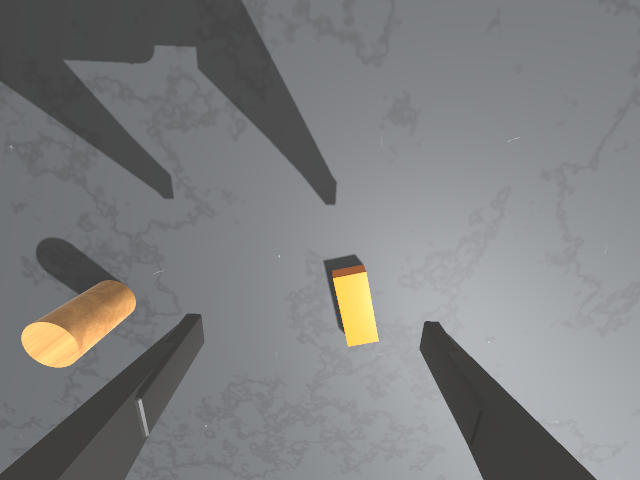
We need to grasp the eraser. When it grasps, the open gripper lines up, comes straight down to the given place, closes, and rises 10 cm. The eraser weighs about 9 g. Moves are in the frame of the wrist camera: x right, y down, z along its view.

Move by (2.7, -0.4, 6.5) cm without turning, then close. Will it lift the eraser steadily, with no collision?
Yes.
